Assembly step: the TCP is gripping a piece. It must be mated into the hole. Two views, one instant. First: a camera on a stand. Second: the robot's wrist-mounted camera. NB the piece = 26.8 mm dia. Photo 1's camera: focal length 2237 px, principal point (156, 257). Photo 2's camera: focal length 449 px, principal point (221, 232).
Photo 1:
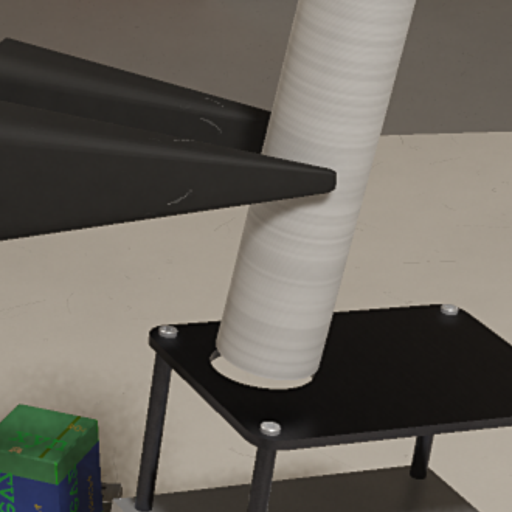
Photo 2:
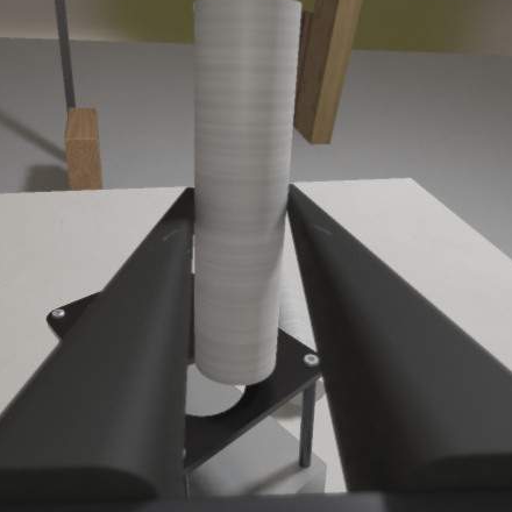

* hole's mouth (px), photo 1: (262, 365)
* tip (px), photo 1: (267, 353)
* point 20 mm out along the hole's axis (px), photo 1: (273, 294)
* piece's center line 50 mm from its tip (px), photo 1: (312, 176)
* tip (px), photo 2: (234, 359)
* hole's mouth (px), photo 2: (204, 383)
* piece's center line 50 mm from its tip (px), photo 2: (239, 216)
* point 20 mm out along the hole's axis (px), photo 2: (201, 335)
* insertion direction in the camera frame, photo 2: [0.04, 0.90, 0.43]
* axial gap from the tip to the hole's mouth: 8.3 mm
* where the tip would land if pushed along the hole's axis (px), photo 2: (235, 378)
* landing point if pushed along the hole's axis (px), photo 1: (262, 382)

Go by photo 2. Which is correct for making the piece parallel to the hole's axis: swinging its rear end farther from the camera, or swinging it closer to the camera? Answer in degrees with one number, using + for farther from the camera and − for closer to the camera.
-5

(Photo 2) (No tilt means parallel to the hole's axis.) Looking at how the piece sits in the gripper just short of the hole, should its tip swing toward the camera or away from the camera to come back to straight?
Its tip should swing 5° away from the camera.

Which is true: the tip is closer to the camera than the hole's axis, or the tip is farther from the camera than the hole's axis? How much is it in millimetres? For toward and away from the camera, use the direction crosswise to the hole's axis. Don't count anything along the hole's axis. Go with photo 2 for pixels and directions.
farther, 1.7 mm

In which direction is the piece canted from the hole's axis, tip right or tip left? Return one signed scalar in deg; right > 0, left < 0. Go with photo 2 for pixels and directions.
-3

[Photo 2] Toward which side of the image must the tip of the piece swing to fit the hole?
Right
